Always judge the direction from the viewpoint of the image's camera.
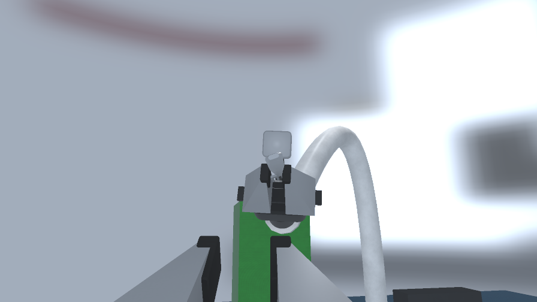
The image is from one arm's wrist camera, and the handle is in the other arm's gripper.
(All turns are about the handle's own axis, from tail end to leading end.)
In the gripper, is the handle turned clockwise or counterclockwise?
counterclockwise
